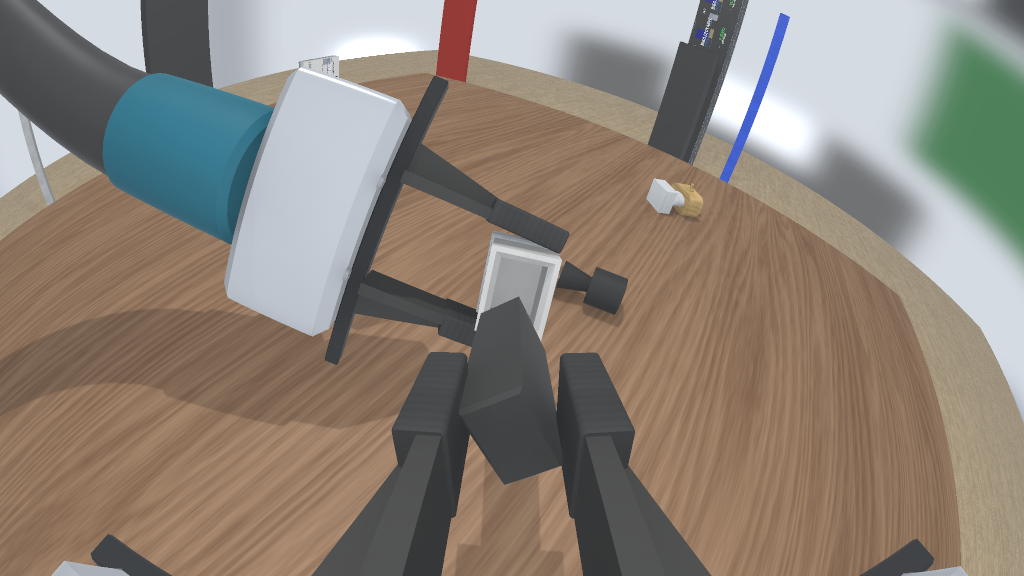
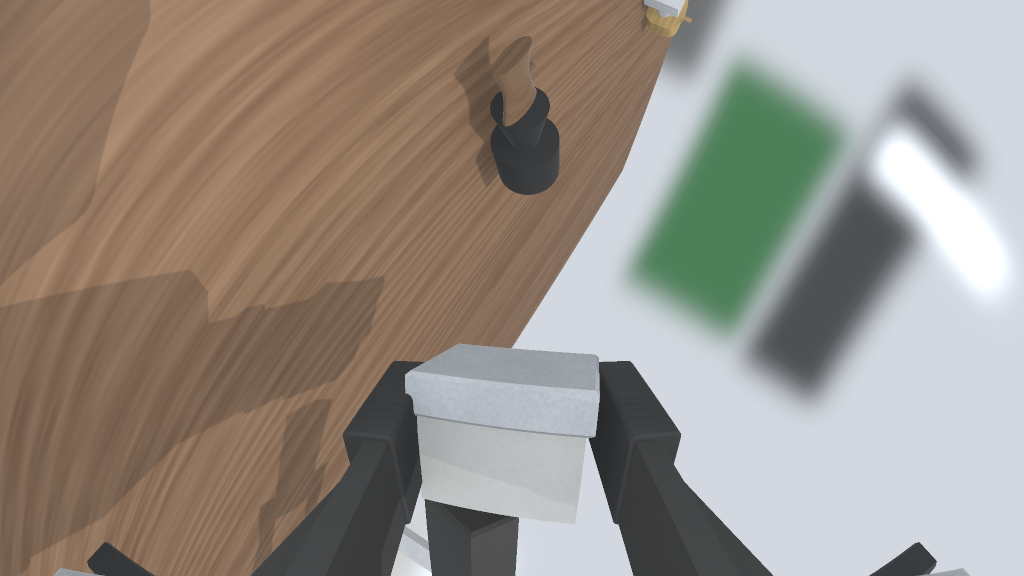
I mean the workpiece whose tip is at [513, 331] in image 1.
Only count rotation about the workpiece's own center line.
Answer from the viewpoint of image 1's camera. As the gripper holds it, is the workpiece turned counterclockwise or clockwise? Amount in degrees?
25 deg counterclockwise
